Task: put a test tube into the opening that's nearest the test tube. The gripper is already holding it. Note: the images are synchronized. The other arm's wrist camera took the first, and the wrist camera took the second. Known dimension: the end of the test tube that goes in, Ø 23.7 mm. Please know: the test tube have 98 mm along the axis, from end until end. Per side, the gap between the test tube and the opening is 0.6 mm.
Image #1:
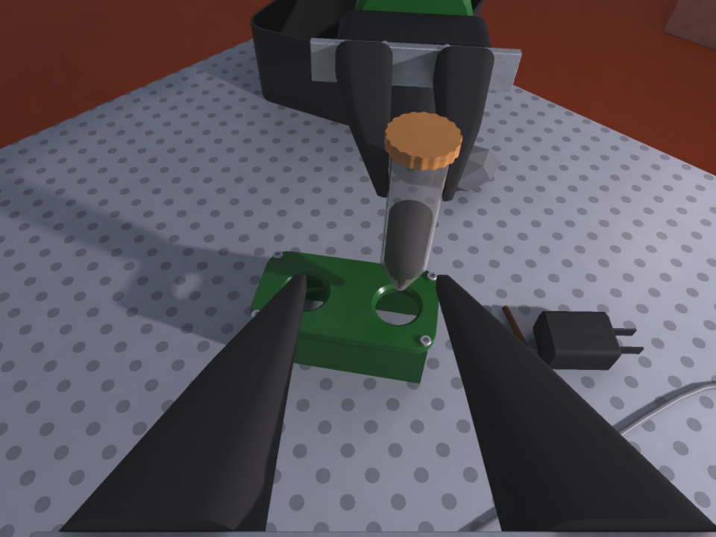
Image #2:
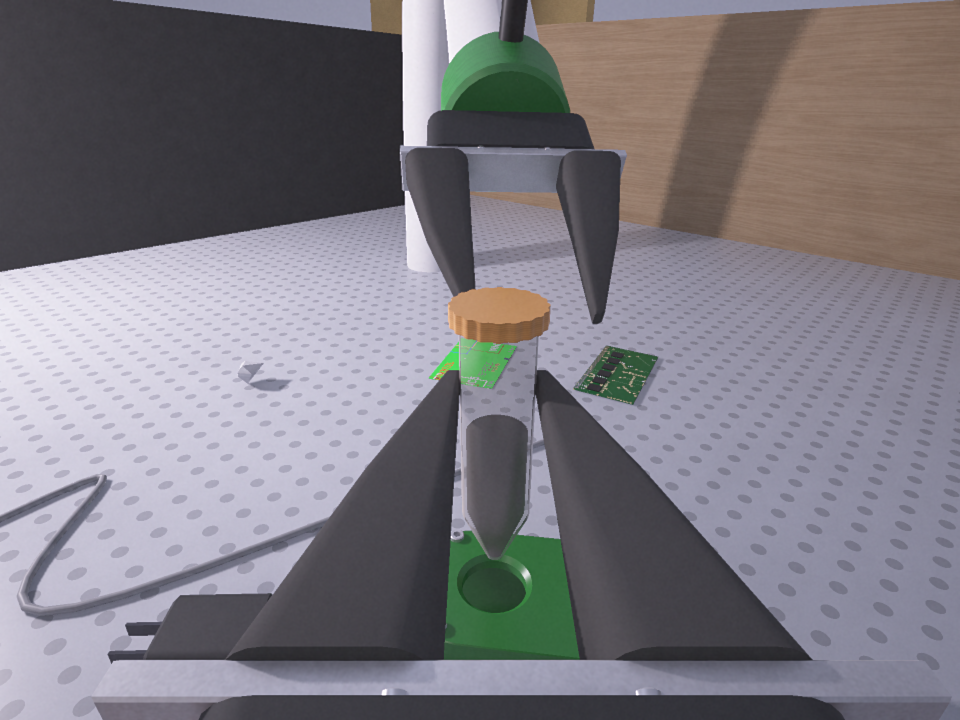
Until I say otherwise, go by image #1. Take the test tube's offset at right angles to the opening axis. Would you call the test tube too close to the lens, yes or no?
No
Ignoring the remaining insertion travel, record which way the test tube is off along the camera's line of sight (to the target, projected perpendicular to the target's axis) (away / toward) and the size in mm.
Away, 1.2 mm
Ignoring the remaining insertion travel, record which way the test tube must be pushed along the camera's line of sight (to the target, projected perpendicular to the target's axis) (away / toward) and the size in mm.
Toward, 1.2 mm
